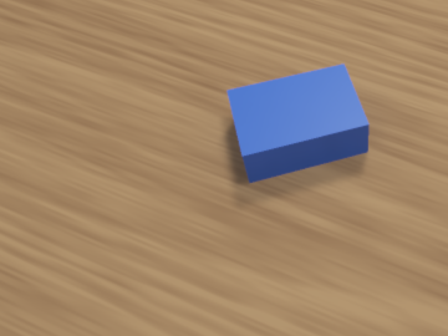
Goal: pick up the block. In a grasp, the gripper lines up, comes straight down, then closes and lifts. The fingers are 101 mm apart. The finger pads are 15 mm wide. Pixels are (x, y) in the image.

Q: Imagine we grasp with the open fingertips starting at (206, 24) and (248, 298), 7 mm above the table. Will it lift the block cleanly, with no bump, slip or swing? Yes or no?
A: Yes
